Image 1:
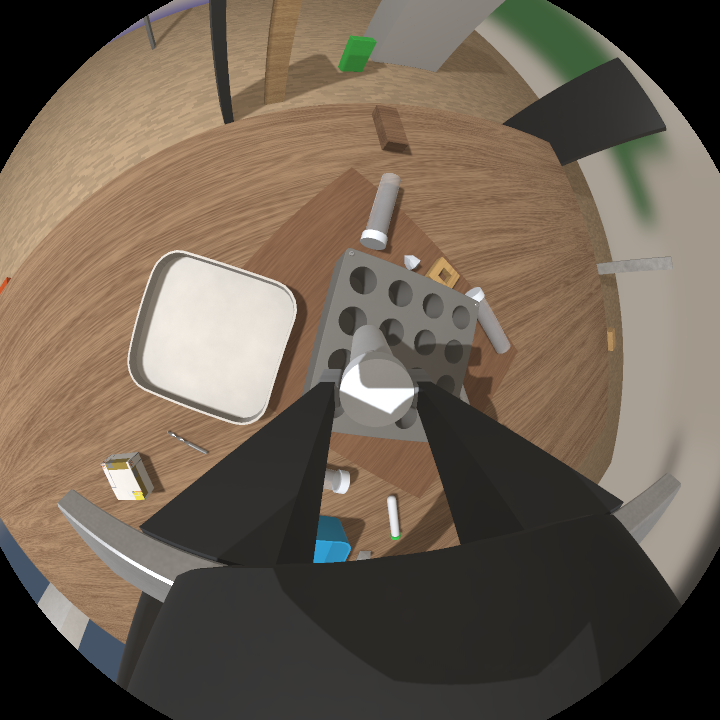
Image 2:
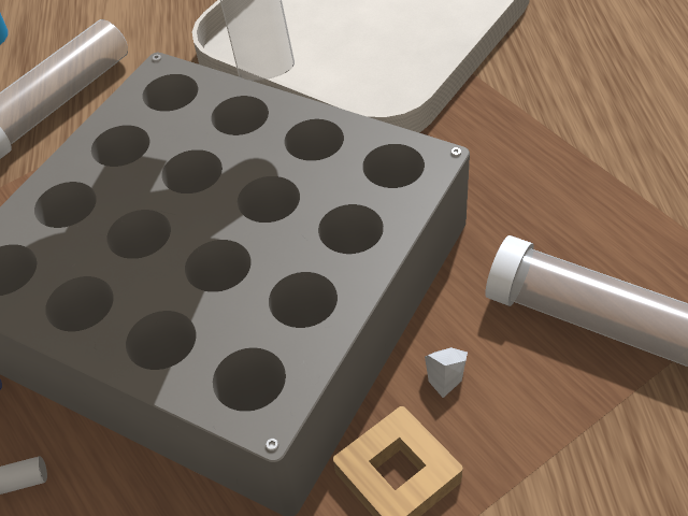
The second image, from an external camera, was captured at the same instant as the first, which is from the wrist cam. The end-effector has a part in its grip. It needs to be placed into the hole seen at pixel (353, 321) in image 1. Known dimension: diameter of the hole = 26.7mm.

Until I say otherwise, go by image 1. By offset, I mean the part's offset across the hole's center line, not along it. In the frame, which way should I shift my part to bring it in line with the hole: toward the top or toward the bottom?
top
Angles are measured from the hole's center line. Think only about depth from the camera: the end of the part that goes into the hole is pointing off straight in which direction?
Away from the camera
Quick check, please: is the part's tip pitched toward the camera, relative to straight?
No
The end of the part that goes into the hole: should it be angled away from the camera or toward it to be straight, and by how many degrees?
Toward the camera, 17.8°
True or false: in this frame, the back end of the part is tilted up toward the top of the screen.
False
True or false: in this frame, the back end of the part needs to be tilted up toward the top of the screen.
True
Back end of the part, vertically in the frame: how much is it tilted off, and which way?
9.7°, down
